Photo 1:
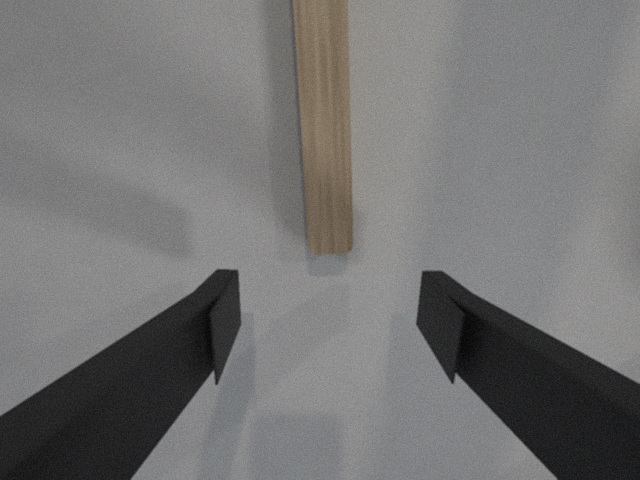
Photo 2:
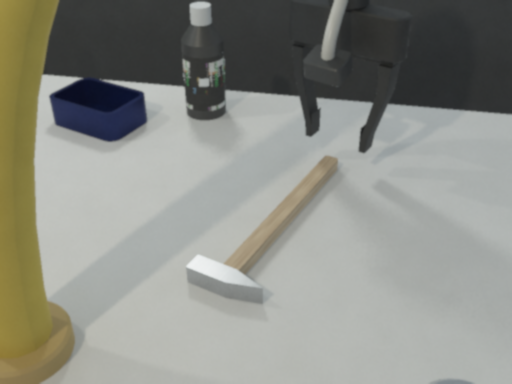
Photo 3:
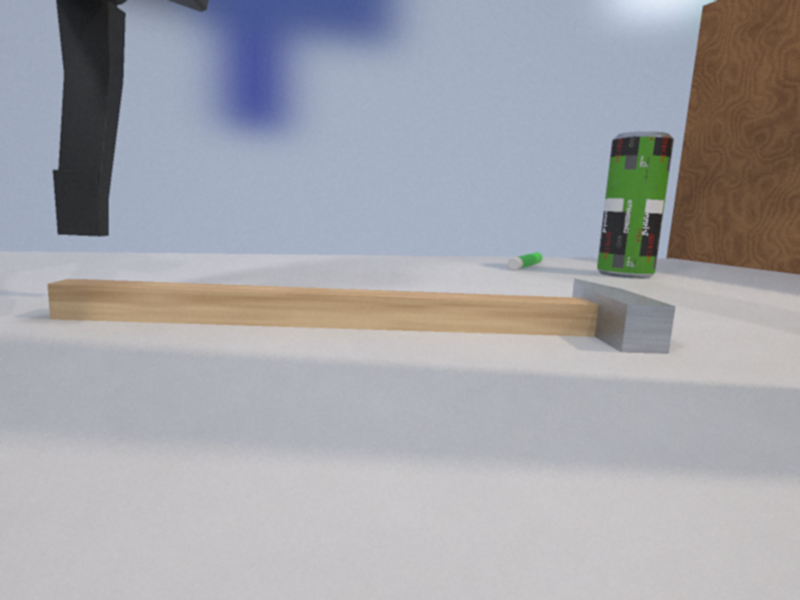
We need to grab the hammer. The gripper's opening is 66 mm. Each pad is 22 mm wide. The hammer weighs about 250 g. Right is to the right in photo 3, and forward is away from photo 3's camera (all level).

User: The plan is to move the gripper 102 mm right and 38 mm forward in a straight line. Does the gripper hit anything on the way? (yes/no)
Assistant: no
